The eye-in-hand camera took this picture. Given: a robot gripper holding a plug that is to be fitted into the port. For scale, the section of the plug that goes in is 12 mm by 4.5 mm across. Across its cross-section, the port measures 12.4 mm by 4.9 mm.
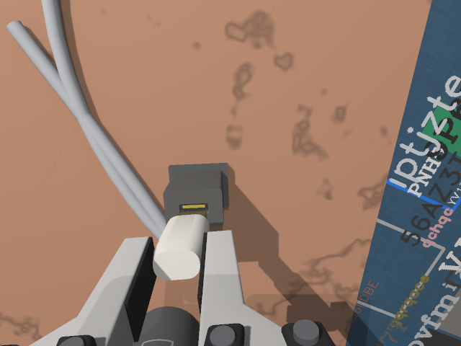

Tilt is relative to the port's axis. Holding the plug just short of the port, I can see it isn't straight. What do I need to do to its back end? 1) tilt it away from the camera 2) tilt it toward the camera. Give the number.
1
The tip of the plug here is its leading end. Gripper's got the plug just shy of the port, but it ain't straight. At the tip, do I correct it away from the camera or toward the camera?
Toward
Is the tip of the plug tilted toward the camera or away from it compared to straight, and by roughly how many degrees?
Away from the camera, 3°
